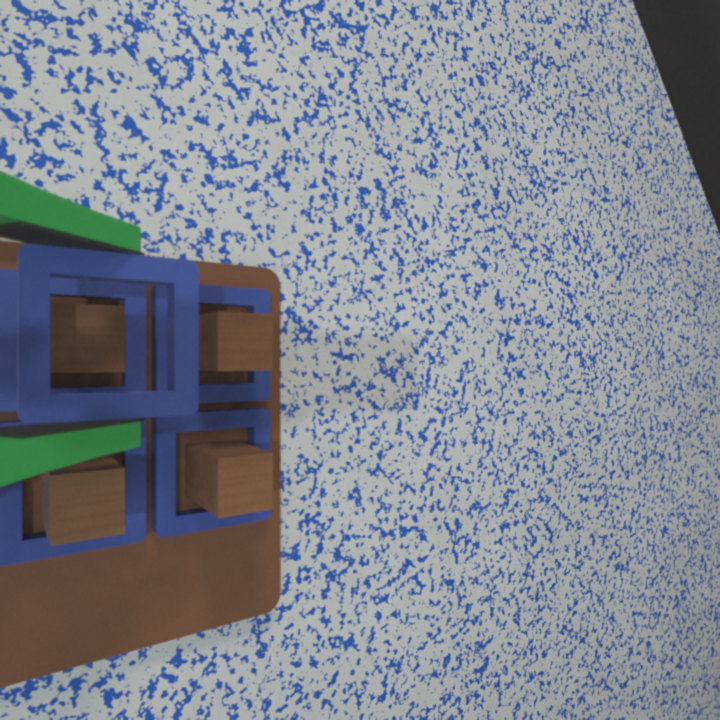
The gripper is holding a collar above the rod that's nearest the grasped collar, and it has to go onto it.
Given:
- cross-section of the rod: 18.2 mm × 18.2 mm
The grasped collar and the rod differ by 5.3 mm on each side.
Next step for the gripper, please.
Move the collar 4 mm left. Then slide it straight on.

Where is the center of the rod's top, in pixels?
(88, 338)

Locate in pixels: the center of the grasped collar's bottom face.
(111, 336)

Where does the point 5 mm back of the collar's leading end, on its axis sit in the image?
(114, 336)

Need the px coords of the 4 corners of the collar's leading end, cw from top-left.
(17, 248), (190, 265), (190, 412), (17, 421)

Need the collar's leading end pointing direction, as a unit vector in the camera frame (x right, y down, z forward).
[-0.55, 0.00, 0.84]

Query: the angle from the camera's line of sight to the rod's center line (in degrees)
8°

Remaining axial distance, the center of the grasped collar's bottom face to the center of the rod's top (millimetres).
Can't tell exactly from nearly end-on: about 0 to 12 mm. A look from the side would settle it.

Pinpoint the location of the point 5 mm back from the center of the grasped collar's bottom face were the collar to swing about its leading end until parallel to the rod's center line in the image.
(114, 336)

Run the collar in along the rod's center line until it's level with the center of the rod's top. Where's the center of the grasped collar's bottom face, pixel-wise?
(106, 338)

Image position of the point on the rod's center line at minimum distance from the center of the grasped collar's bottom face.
(93, 337)

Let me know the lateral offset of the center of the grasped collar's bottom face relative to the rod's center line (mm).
4 mm
